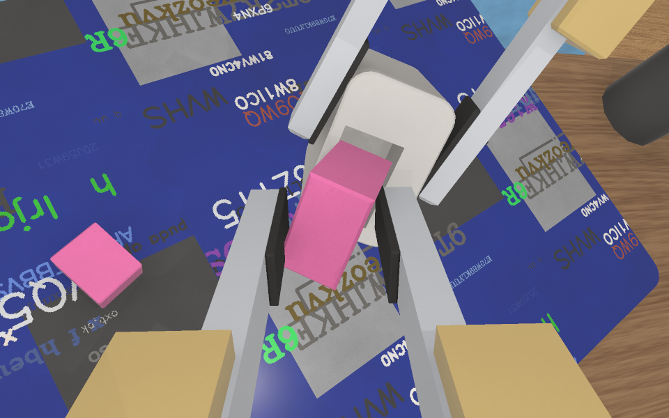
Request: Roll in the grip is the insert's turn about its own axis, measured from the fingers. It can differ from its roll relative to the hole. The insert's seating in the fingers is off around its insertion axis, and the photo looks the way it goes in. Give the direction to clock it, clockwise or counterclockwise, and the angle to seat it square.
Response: counterclockwise, 21°

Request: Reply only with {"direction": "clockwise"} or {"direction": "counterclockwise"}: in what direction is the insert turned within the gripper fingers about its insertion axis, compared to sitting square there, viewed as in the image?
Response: {"direction": "clockwise"}

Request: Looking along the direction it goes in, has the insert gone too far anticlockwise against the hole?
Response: Yes

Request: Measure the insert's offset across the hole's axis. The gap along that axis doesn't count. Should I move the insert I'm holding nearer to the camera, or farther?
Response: I should move it nearer.

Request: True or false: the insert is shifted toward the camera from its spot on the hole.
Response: False

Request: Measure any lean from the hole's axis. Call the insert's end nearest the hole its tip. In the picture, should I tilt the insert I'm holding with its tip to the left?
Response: Yes

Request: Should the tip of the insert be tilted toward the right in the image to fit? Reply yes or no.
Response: no

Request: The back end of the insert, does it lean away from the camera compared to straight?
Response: No

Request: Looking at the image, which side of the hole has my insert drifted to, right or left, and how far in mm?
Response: Left, 2.2 mm
